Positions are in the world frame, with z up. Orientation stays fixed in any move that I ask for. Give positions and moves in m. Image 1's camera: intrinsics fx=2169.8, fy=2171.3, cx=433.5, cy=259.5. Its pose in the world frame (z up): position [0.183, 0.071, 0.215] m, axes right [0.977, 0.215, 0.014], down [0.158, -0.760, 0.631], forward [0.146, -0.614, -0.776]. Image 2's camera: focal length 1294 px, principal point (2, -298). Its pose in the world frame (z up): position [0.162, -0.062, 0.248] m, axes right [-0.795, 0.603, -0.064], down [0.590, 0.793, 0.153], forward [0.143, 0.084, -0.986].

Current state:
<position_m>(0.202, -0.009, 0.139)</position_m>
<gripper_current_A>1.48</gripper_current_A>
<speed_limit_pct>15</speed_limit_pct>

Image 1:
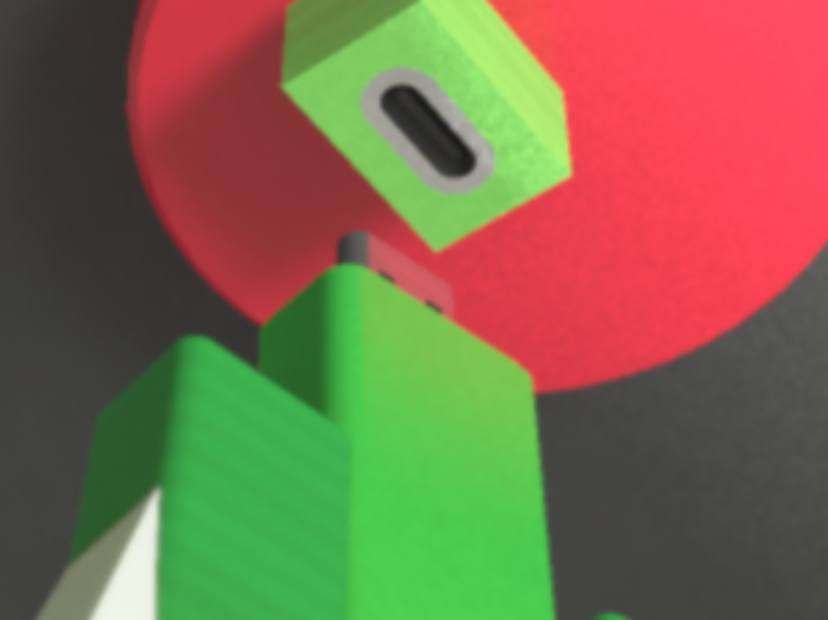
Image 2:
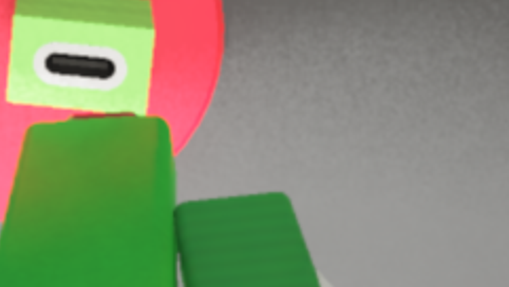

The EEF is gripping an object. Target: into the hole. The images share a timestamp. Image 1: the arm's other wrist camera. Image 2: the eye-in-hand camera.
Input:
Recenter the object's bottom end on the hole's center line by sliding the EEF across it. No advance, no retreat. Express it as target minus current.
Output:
(0.002, -0.001, 0.000)
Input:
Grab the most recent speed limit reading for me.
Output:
15%
